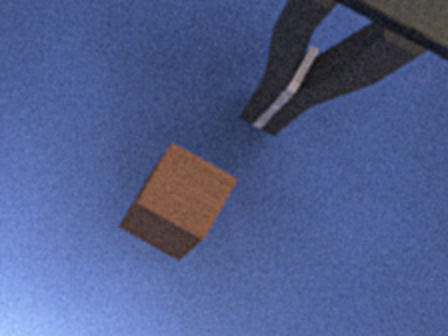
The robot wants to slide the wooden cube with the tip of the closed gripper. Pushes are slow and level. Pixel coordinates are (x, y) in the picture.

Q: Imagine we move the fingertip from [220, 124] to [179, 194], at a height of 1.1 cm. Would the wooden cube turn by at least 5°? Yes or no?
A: No
